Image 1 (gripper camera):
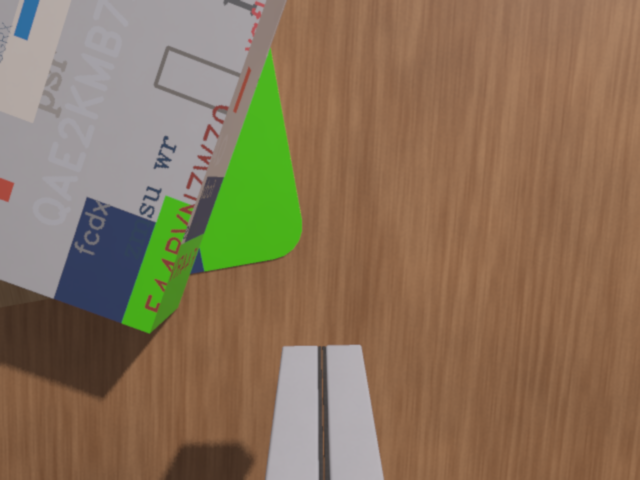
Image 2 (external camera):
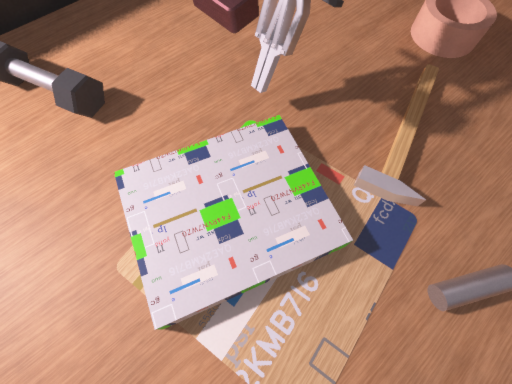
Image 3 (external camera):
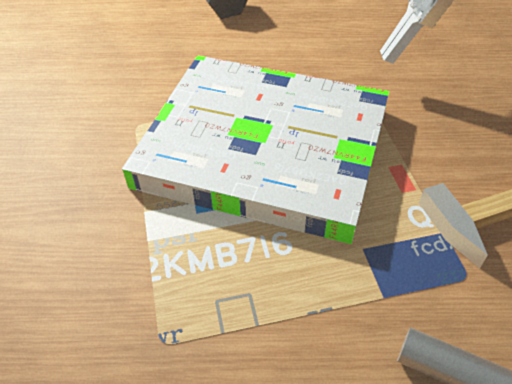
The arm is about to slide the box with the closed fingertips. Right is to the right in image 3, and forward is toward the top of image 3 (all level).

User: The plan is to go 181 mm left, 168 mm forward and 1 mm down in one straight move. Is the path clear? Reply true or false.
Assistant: false
